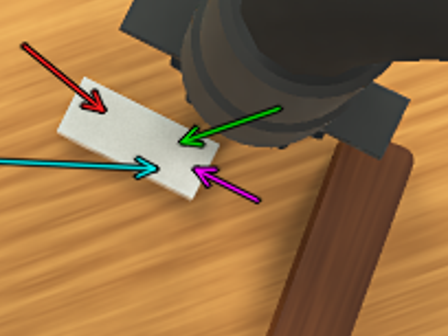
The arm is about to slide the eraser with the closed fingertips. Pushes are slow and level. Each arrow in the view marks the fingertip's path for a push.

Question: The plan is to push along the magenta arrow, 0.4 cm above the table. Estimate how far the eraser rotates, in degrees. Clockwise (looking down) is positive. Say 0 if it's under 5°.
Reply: 0
